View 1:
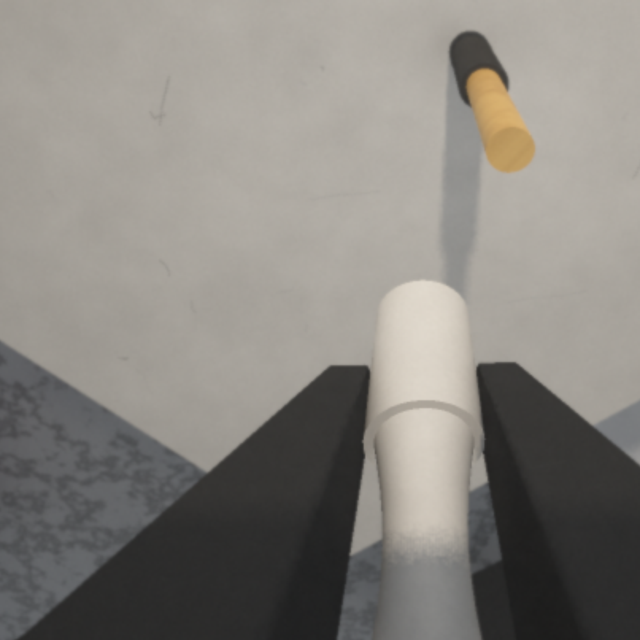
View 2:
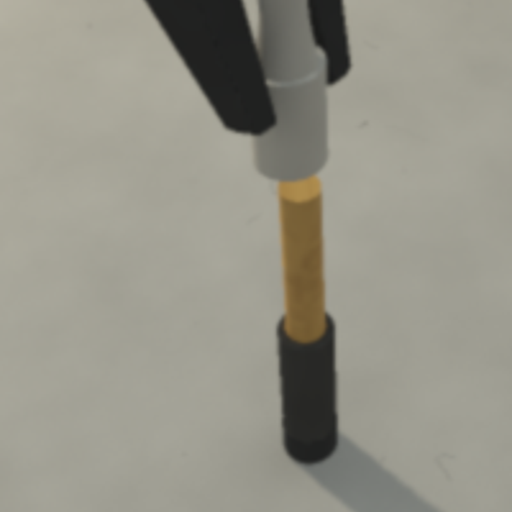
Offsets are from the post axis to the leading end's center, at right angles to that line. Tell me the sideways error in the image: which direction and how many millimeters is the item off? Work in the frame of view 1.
Left, 19.6 mm

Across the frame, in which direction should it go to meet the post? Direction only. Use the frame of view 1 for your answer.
right

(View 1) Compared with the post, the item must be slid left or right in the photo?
Right

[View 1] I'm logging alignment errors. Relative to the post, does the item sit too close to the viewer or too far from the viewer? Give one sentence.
It sits too far from the viewer.

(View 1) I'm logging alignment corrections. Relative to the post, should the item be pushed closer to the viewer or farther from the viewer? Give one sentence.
It should be pushed closer to the viewer.
